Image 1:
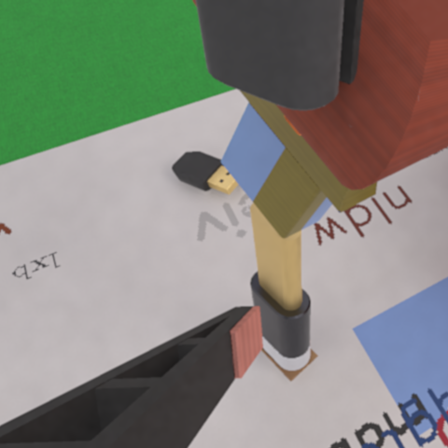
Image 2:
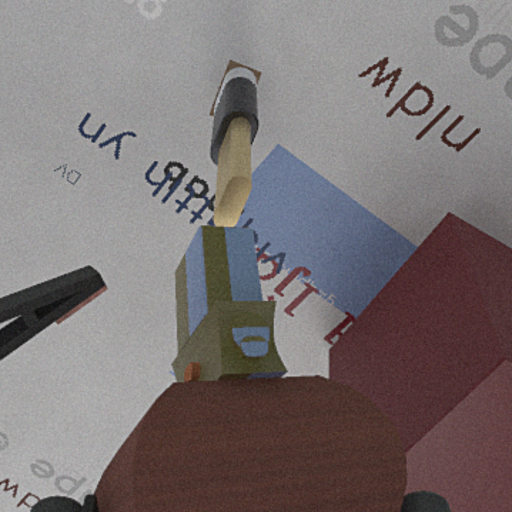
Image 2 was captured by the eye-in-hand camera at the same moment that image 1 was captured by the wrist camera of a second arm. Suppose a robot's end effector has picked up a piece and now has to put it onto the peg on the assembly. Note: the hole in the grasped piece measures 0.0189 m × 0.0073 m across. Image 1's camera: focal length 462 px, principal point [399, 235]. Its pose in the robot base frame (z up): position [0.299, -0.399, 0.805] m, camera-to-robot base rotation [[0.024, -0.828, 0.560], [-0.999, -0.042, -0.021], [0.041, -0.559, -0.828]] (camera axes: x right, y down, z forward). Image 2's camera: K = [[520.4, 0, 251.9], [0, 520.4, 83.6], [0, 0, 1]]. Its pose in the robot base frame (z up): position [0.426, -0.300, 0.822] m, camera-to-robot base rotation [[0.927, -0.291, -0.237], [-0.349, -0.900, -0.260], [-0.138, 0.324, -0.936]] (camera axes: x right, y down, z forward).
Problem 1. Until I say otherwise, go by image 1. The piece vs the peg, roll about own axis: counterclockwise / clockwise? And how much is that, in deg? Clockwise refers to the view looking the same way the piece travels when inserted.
counterclockwise, 2°
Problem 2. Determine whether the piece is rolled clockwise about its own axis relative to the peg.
no
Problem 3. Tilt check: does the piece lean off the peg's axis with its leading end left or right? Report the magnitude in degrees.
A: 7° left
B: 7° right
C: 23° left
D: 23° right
C
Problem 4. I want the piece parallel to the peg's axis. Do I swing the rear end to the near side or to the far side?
far side
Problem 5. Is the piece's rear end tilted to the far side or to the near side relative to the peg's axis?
near side
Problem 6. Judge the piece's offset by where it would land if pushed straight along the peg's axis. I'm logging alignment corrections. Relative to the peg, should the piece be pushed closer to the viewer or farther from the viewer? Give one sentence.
It should be pushed farther from the viewer.
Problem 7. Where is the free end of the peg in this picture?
[275, 219]
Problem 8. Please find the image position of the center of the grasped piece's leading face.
[271, 191]
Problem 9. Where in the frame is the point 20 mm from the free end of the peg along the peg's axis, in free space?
[271, 166]
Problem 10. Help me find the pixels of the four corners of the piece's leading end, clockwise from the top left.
[218, 160], [261, 148], [320, 220], [282, 240]
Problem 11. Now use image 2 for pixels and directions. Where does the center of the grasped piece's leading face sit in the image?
[212, 250]
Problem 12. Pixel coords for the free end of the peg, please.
[232, 203]
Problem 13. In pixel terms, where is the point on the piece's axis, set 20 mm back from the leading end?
[219, 332]
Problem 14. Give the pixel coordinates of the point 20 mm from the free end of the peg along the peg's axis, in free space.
[231, 251]
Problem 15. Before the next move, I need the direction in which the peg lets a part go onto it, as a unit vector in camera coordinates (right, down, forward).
[-0.02, -0.38, 0.92]
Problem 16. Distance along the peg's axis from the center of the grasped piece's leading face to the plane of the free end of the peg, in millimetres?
16.5 mm
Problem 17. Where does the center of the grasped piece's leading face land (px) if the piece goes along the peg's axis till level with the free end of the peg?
[215, 211]
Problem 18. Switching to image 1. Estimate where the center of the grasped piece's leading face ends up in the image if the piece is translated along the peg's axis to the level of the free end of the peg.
[274, 234]
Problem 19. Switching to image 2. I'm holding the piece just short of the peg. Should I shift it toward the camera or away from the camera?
I should shift it toward the camera.
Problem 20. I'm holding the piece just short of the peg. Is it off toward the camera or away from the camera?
It's off away from the camera.
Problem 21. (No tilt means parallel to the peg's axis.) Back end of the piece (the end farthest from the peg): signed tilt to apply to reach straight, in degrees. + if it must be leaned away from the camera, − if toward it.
-23°
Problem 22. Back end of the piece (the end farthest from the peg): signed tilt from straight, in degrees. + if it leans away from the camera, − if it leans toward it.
23°
